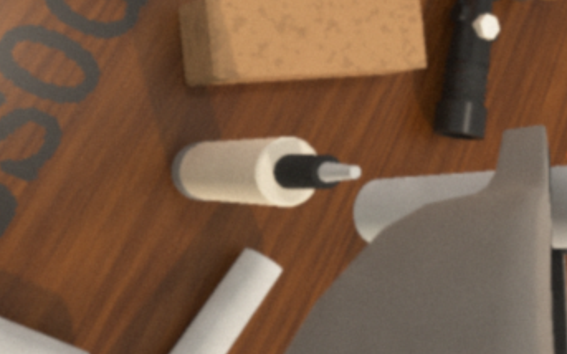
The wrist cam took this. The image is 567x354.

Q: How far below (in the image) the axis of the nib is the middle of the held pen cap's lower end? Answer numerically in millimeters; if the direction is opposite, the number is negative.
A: 7
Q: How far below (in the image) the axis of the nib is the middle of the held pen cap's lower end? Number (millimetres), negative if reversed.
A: 7
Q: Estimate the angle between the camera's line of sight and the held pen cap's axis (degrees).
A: 39°
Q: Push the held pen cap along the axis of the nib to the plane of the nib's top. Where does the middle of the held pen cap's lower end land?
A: (352, 209)
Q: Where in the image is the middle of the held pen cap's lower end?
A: (379, 211)
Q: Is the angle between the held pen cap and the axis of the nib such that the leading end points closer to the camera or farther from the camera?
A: closer
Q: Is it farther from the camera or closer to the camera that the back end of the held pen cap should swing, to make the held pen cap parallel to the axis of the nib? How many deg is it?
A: closer, 6°
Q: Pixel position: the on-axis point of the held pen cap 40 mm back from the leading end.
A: (551, 207)
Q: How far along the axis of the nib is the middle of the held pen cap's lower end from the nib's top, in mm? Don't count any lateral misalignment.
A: 9 mm
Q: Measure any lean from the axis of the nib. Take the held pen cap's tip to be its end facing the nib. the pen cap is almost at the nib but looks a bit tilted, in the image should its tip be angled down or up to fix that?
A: its tip should be angled up.
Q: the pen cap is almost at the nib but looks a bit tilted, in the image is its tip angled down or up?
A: its tip is angled down.
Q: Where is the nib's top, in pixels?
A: (355, 172)
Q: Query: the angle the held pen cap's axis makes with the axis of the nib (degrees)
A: 7°
